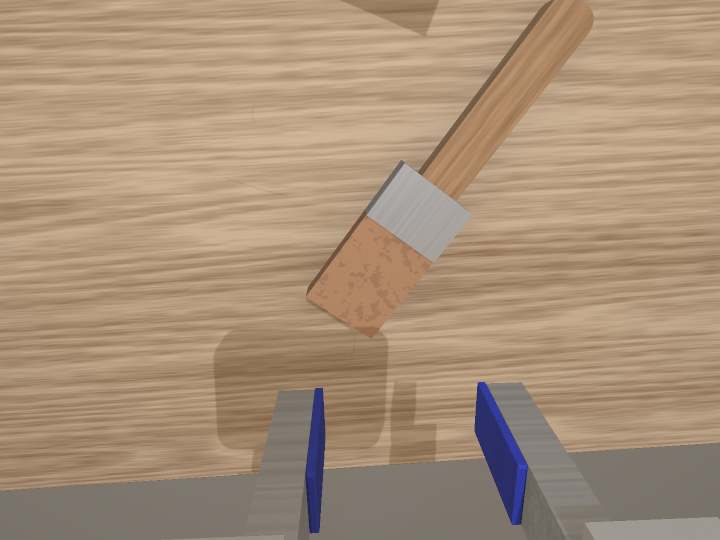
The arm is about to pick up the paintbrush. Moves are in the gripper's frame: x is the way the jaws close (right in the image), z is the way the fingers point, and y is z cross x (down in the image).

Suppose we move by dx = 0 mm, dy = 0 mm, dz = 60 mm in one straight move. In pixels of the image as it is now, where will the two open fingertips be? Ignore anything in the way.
[332, 306] and [430, 303]

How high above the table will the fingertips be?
53 mm

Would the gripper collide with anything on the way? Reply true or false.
false

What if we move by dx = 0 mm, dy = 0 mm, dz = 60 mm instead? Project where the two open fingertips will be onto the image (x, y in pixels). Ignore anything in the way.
[332, 305] and [429, 302]

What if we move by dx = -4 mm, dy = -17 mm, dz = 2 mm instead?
[302, 337] and [458, 332]

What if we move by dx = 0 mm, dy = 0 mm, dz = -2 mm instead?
[324, 416] and [477, 410]

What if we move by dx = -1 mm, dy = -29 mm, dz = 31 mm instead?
[322, 247] and [449, 244]

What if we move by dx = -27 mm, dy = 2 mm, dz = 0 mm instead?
[203, 425] and [355, 420]

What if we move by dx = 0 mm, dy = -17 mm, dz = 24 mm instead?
[325, 302] and [454, 298]

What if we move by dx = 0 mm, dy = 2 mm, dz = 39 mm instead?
[330, 338] and [441, 334]

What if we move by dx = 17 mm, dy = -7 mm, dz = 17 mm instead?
[394, 344] and [527, 339]
